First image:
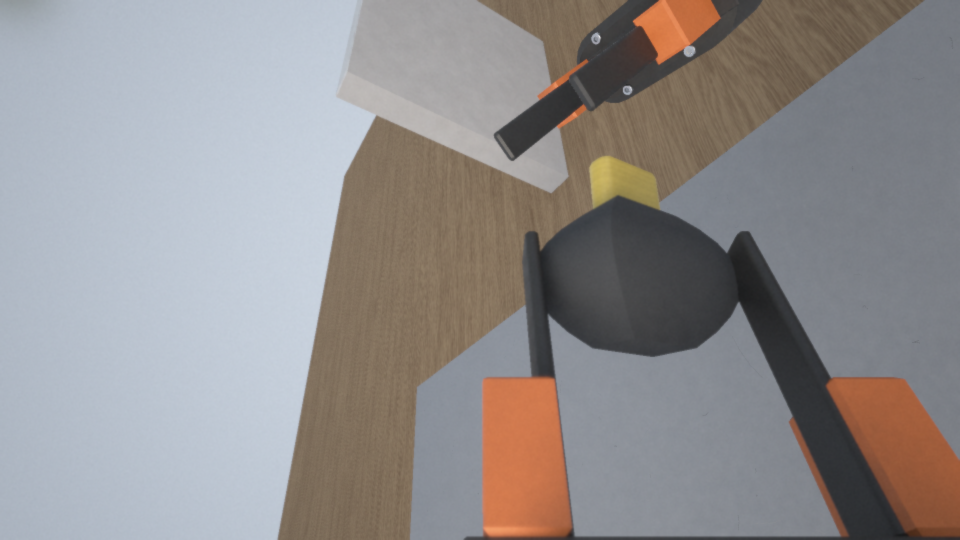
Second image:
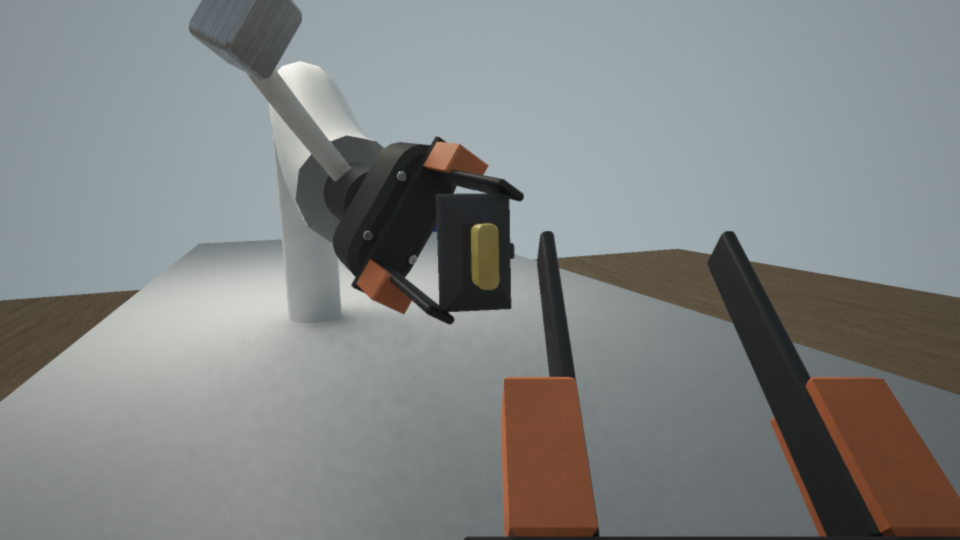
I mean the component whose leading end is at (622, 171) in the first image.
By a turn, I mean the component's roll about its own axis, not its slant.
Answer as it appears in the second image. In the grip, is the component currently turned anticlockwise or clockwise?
Anticlockwise
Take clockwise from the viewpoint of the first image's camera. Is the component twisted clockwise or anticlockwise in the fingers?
Clockwise
